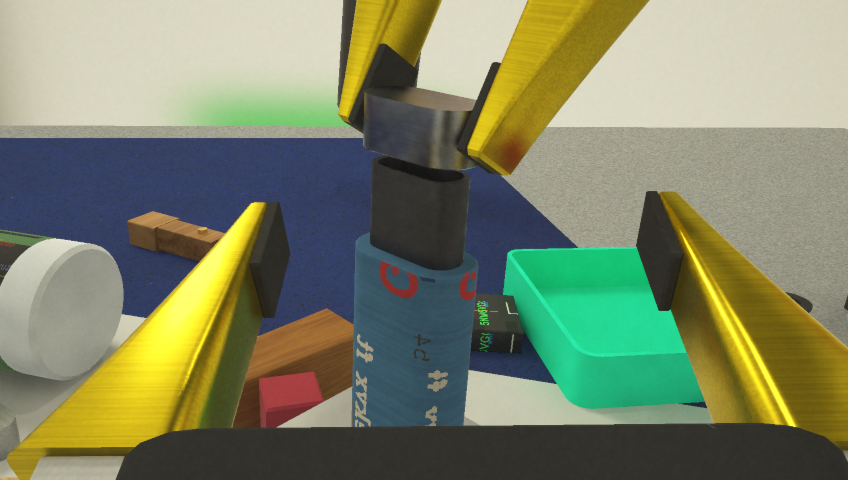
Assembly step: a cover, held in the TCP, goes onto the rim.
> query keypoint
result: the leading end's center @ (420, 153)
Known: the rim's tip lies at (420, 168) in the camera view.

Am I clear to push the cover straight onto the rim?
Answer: Yes. It's lined up and straight, so slide it straight on.
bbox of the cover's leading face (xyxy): [363, 138, 482, 170]
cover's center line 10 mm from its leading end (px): (423, 111)
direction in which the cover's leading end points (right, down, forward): [-0.05, 0.93, 0.37]
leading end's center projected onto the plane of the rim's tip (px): (420, 168)
